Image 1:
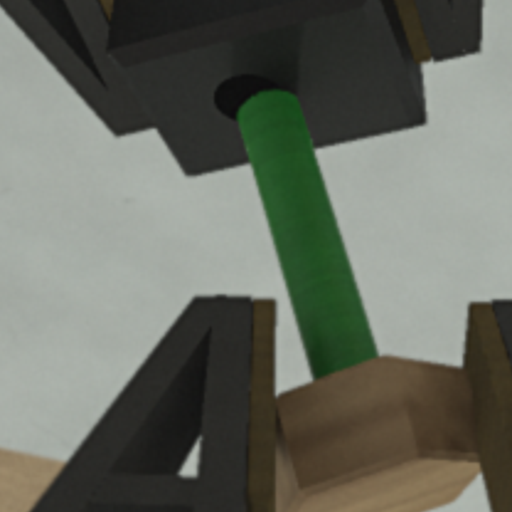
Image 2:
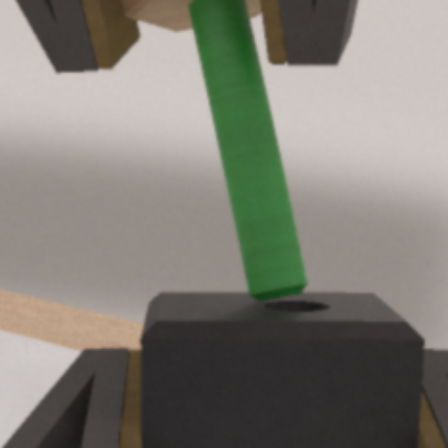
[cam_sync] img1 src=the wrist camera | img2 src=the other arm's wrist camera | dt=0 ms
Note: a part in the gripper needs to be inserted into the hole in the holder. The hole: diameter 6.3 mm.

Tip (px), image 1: [266, 103]
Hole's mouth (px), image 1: [248, 98]
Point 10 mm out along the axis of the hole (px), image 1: [245, 185]
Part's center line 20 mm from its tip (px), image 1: [325, 299]
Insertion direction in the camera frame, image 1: [0.02, -0.83, 0.55]
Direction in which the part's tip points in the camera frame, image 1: [-0.24, -0.87, 0.44]
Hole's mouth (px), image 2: [296, 306]
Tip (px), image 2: [280, 297]
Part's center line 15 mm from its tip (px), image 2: [247, 141]
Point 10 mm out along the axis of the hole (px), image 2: [298, 198]
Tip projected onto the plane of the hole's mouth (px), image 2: [280, 305]
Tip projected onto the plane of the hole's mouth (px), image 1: [266, 98]
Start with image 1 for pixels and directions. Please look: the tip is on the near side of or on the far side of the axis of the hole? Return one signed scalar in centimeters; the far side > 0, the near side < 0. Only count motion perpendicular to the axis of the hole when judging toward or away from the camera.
0.0
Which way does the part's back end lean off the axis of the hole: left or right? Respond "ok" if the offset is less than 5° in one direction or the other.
Right
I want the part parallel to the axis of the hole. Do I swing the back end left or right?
Left
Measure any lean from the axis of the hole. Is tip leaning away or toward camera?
toward
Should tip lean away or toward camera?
away
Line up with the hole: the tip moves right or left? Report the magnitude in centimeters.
0.2 cm left
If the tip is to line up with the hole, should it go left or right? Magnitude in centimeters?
0.2 cm left
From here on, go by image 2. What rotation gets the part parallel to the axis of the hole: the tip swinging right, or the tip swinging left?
Left
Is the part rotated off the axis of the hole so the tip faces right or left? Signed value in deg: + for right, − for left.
13
